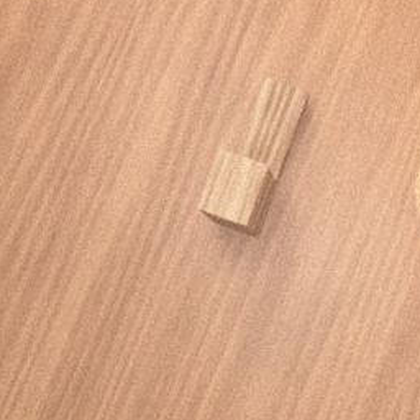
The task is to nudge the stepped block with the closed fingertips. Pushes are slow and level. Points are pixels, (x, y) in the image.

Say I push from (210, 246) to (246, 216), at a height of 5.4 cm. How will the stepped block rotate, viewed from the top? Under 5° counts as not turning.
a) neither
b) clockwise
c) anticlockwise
c
